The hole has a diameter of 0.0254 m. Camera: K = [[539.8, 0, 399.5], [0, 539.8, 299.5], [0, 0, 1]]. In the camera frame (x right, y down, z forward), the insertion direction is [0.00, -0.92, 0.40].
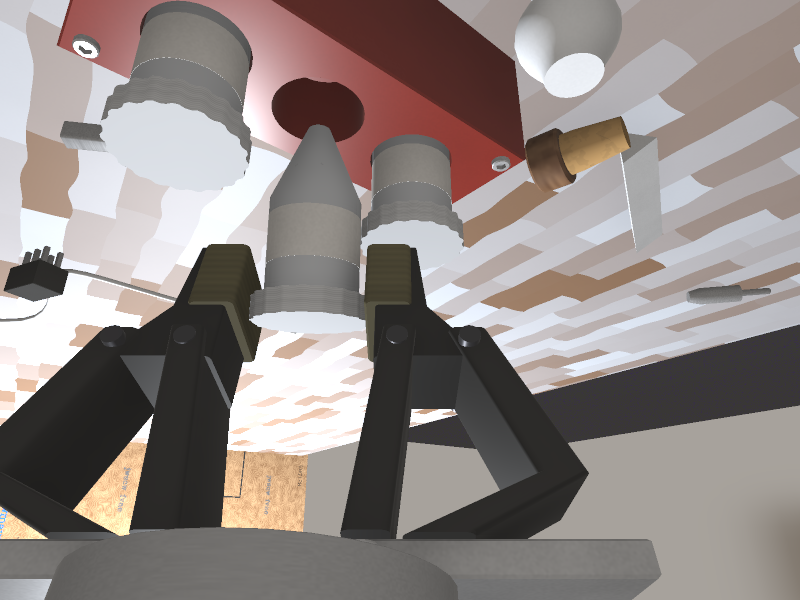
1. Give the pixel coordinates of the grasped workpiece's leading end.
[319, 130]

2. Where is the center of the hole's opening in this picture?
[318, 112]

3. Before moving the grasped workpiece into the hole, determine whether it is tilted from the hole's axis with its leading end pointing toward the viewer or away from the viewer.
Toward

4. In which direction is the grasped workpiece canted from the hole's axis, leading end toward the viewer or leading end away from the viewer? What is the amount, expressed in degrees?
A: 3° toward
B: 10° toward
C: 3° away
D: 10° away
B

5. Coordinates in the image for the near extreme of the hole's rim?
[321, 77]

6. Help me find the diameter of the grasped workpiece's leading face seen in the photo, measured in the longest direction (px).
22 px

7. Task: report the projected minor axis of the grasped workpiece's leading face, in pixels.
11 px

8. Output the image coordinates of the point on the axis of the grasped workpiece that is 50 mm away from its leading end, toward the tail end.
[311, 308]

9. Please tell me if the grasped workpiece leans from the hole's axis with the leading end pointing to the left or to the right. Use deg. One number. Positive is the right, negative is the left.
-1

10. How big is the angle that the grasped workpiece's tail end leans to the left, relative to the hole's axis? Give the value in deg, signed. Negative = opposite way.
-1

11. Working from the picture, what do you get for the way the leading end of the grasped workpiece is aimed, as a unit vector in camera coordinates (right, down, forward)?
[0.01, -0.97, 0.23]

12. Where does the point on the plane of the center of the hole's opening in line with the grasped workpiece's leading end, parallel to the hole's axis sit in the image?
[320, 118]

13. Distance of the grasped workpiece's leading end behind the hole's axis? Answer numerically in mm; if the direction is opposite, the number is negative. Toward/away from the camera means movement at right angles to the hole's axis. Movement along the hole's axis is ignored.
2.0

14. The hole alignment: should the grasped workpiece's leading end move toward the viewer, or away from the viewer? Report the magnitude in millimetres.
Toward, 2.0 mm
